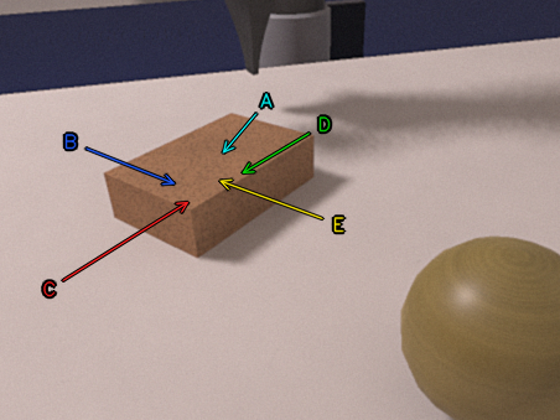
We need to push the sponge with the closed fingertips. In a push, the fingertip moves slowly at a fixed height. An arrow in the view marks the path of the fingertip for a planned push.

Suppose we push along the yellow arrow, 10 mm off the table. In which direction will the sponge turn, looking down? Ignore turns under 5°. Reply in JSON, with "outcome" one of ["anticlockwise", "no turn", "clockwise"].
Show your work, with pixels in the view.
The push goes from (322, 218) to (220, 181).
In the view, it goes mostly left.
The center of mass is at (216, 175). Projected to the push's height, it's at (217, 179).
The push's line passes through the center of mass.
Pushing left, through the center of mass, slides it with almost no turn.
Answer: {"outcome": "no turn"}
